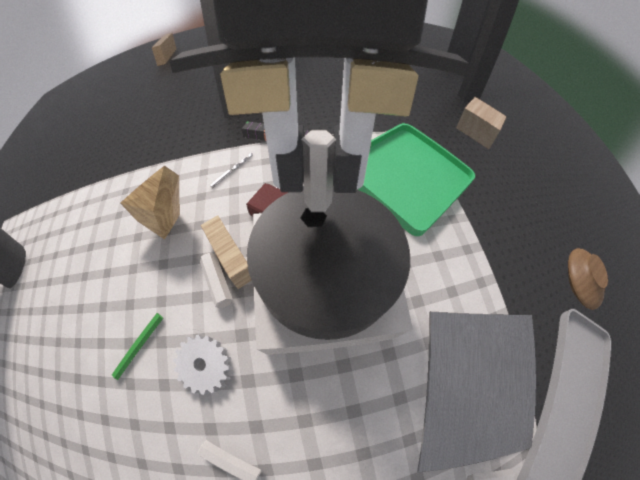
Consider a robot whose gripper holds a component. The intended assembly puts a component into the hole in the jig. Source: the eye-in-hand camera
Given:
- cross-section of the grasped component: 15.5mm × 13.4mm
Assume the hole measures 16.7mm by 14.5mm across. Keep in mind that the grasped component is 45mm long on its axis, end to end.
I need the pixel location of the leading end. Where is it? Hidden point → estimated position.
(318, 203)
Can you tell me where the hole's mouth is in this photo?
(313, 216)
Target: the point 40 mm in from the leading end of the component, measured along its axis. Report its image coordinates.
(318, 146)
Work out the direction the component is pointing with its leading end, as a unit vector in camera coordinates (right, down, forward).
[-0.01, 0.56, 0.83]
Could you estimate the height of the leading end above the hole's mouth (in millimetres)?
10.7 mm
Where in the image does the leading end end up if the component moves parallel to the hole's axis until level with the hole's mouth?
(317, 214)
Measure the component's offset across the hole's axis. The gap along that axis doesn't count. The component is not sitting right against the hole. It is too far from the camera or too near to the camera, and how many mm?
Too far from the camera, by 2.2 mm.
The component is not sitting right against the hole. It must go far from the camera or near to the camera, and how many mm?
Near to the camera, by 2.2 mm.
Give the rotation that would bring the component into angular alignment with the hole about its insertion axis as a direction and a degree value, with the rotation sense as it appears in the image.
anticlockwise 7.2 deg
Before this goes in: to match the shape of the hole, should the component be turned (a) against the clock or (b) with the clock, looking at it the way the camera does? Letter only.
a
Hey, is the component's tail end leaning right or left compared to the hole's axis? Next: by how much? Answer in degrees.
Left, 1.4°
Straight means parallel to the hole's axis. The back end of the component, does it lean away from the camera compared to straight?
Yes
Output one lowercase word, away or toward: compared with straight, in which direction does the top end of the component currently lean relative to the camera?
away
